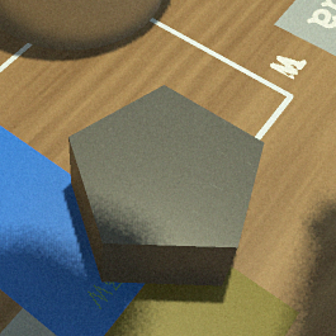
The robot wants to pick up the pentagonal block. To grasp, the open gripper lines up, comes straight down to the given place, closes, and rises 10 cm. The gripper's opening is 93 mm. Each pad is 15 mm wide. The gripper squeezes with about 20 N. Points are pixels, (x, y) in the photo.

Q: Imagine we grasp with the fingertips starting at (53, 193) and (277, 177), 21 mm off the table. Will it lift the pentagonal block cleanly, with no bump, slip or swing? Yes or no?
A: Yes
